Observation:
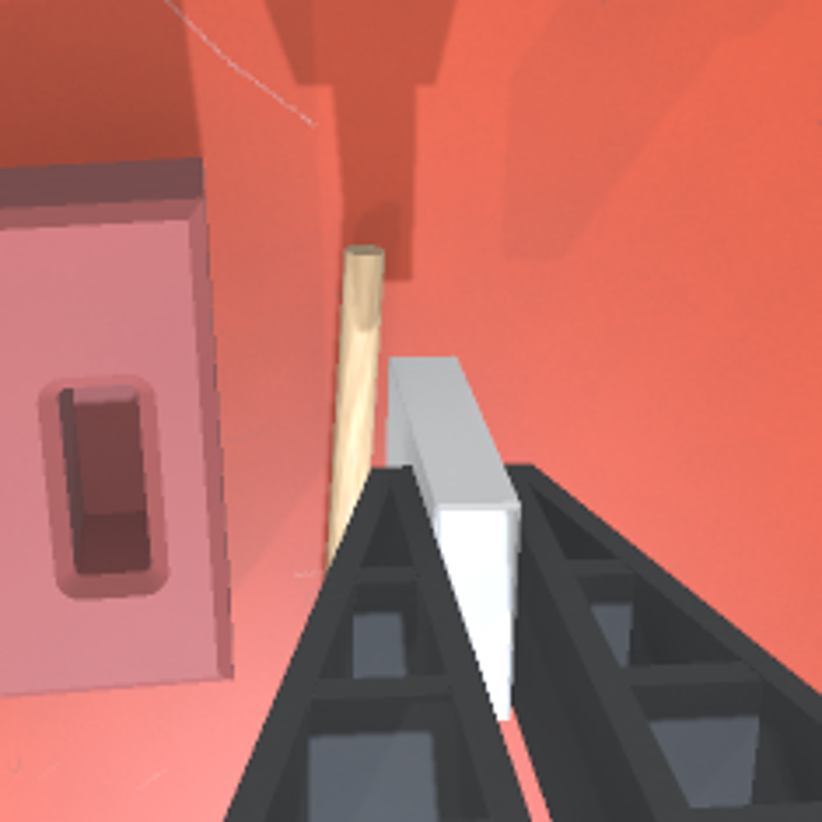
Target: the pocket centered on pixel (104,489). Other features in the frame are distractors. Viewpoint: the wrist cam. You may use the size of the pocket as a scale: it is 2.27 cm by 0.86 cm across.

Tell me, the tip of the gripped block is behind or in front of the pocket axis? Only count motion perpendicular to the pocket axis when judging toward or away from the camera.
in front
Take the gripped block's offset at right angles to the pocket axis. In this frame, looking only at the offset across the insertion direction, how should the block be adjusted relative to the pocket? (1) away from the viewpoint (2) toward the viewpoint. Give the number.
1
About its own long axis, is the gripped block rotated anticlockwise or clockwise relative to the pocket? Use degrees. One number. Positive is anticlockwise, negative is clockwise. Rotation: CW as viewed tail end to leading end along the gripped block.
-3
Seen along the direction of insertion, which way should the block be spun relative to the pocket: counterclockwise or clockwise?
It should be spun counterclockwise.
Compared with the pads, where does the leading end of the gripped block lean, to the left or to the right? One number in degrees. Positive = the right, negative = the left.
+1
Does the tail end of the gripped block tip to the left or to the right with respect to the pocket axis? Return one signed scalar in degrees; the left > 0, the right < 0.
0
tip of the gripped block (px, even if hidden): (419,447)
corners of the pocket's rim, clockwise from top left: (55,396), (136,391), (151,579), (74,585)
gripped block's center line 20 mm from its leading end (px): (446,532)
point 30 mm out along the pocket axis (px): (86,633)
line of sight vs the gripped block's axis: 25 degrees
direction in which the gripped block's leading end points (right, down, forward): [-0.08, -0.31, 0.95]
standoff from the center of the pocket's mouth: 2.2 mm
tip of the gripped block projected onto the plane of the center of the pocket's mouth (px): (417,439)
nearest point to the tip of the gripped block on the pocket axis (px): (103,498)
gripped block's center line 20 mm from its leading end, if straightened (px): (448,531)
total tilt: 0 degrees
